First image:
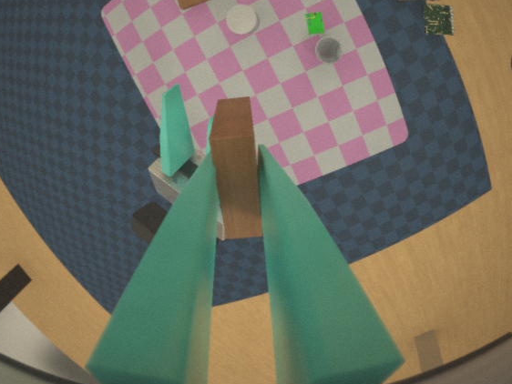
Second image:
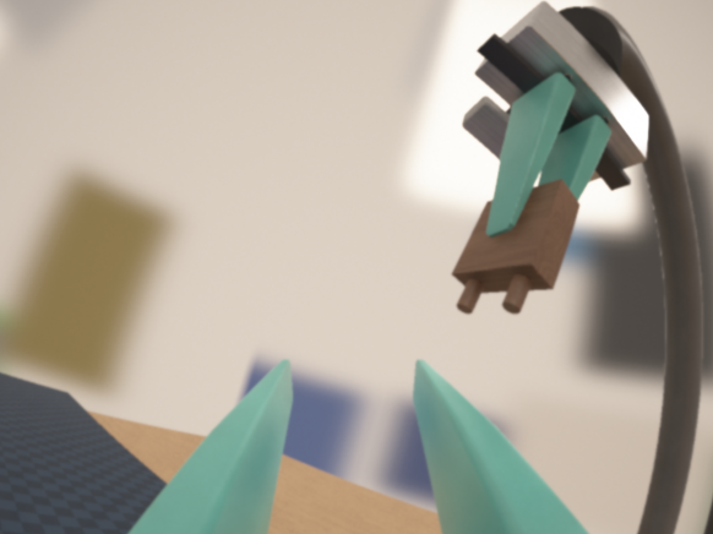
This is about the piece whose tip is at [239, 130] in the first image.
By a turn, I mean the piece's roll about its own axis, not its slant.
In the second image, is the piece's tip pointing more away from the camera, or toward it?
toward

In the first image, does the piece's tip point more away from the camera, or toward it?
away

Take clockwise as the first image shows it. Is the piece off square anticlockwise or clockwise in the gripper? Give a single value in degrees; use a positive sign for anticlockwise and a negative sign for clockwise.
7

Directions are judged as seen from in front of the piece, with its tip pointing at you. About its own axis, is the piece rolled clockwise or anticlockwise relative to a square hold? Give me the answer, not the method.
clockwise

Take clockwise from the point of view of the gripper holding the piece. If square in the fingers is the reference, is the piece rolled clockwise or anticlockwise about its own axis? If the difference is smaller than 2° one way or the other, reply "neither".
anticlockwise
